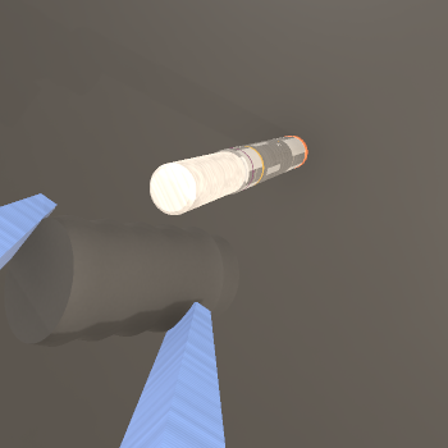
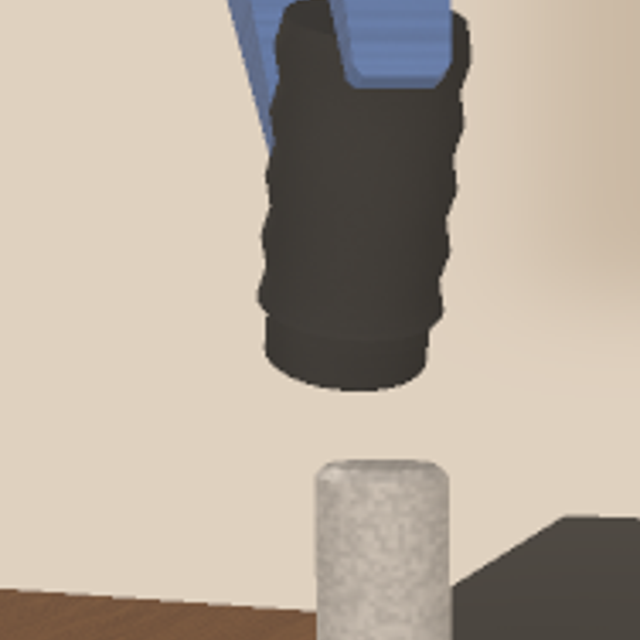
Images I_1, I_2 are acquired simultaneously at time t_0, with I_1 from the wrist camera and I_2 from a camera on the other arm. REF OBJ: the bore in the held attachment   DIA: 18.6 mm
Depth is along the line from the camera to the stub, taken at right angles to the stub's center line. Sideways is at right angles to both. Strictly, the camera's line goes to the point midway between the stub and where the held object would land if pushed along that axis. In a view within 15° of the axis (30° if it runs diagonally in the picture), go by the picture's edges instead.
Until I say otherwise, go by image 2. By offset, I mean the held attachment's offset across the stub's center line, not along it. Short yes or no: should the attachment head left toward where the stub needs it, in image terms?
No
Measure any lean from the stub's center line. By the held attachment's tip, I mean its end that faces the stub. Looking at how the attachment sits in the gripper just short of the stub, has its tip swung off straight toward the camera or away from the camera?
Its tip has swung 23° away from the camera.
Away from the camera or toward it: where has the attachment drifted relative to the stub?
Away from it
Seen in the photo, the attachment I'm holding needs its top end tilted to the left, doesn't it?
Yes
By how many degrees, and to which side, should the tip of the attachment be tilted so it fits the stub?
6° to the right
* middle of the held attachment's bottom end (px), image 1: [208, 275]
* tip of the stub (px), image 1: [170, 189]
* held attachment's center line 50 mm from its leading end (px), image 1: [41, 278]
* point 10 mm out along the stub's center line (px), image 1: [152, 195]
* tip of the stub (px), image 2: [380, 464]
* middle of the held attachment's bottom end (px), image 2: [344, 355]
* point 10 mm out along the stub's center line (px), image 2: [379, 387]
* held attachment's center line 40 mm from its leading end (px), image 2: [368, 94]
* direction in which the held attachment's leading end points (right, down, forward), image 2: [-0.04, 0.92, 0.39]
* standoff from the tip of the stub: 12.8 mm
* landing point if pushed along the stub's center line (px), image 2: [346, 443]
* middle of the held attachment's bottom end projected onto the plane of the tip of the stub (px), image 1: [227, 262]
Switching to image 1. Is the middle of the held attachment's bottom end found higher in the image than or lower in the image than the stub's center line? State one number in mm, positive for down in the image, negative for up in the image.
28.7
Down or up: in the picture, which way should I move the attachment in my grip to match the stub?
up
